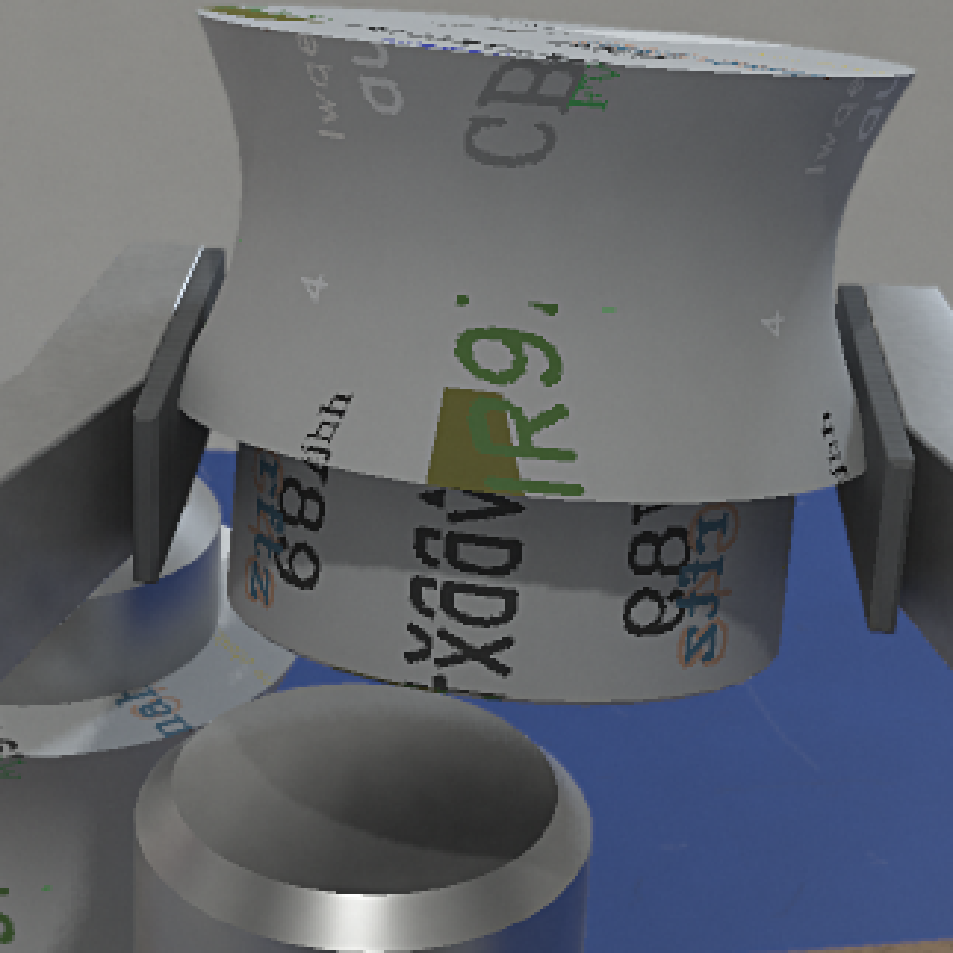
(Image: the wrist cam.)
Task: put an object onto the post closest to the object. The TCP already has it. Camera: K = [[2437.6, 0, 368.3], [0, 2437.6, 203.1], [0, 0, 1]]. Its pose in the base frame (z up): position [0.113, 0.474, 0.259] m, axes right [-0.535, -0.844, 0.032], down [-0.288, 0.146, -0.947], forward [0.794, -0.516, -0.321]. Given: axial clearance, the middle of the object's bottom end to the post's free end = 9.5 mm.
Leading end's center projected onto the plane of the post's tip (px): [493, 766]
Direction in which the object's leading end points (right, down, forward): [-0.08, 0.99, 0.13]
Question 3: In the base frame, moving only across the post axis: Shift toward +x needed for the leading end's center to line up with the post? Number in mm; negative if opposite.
2.3
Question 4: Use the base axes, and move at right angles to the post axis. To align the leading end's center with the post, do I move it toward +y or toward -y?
+y
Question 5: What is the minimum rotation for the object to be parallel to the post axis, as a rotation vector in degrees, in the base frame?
[-8, -8, 0]
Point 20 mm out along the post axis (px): [376, 449]
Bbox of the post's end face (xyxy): [172, 684, 557, 894]
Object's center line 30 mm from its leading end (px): [550, 66]
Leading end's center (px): [501, 614]
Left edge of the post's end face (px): [173, 770]
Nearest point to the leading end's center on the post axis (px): [370, 627]
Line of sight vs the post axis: 57.9 degrees
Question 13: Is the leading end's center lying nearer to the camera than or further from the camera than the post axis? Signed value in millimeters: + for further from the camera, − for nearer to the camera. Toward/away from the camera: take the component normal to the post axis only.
2.2
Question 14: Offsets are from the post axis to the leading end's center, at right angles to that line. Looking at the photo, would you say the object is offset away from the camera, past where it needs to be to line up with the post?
Yes
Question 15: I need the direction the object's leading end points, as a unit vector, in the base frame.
[-0.14, 0.15, -0.98]
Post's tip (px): [364, 781]
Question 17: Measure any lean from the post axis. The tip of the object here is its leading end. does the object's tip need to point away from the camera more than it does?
yes
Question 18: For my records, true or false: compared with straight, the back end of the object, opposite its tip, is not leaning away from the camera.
False
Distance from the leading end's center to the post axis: 7.4 mm
